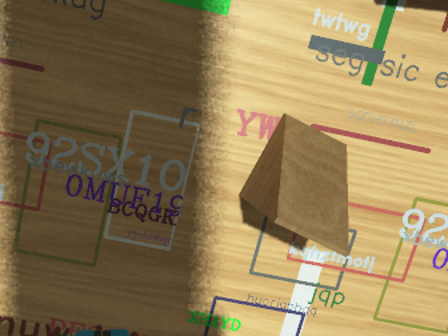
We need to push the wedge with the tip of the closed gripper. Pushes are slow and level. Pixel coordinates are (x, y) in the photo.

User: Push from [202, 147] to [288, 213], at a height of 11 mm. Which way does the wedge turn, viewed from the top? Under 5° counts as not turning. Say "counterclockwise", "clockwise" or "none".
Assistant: counterclockwise
